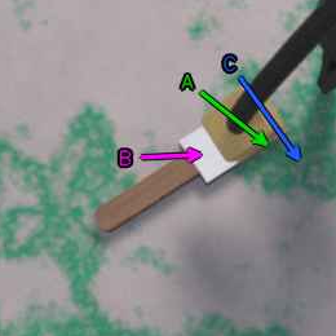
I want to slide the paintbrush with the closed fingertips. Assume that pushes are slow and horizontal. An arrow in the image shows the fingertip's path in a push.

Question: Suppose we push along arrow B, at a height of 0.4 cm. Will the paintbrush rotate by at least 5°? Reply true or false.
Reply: false
